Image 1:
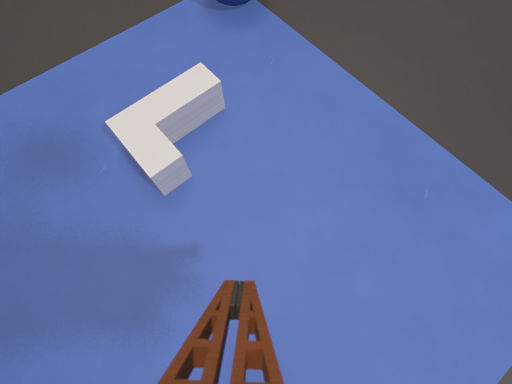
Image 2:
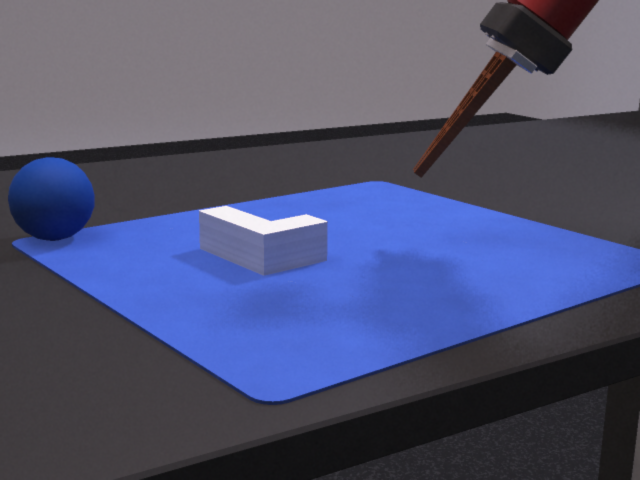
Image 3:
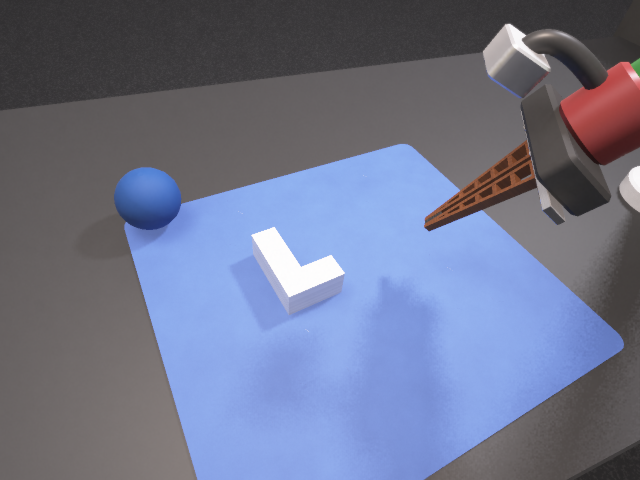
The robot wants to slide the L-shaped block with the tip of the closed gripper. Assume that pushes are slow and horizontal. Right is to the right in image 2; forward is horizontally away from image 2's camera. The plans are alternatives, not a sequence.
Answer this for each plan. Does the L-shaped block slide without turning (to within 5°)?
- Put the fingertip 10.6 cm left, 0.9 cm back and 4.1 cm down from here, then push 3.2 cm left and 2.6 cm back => No.
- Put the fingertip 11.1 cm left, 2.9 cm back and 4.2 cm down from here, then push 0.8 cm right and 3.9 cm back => No.
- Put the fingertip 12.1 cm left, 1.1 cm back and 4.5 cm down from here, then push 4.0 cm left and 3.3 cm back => No.
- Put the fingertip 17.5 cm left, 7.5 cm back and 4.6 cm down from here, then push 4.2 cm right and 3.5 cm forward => No.
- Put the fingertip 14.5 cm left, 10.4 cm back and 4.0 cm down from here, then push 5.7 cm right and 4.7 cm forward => No.
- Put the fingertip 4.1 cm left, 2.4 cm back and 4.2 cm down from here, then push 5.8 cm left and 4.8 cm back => No.
